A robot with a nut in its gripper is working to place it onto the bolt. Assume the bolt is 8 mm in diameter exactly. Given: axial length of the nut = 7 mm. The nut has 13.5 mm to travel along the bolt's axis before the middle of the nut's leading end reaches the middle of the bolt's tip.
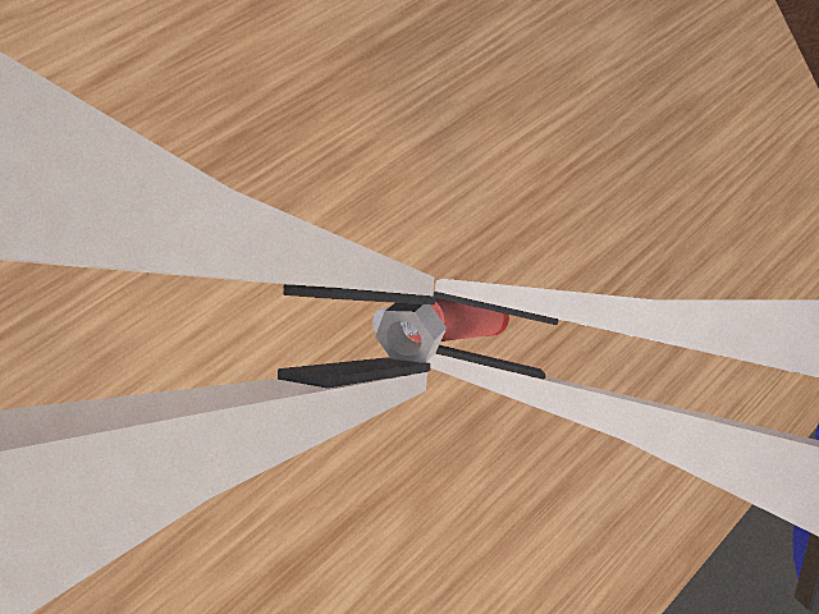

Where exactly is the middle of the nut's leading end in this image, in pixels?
[417, 326]

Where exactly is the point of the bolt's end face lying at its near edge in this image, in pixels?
[397, 321]

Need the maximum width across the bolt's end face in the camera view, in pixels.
29 px

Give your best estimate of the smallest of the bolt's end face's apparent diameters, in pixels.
25 px

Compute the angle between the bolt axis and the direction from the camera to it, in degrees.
31°

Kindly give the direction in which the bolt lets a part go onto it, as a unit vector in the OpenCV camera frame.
[0.48, 0.00, 0.88]

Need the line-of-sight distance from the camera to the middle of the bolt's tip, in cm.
14.8 cm

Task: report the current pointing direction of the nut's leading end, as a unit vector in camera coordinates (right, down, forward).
[0.45, -0.37, 0.82]

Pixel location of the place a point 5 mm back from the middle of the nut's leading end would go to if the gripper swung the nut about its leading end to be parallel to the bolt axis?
[407, 326]

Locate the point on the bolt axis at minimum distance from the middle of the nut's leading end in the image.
[355, 323]

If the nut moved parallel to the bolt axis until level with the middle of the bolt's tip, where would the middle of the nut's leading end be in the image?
[442, 324]

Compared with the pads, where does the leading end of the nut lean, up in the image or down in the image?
up

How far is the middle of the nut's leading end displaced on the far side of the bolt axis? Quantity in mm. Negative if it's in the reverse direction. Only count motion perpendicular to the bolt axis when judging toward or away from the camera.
-16.9

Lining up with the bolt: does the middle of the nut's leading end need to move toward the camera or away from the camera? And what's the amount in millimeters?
away, 16.9 mm

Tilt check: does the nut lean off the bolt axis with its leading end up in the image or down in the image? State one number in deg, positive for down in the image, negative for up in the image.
-22

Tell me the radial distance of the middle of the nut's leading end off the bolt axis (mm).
17.0 mm
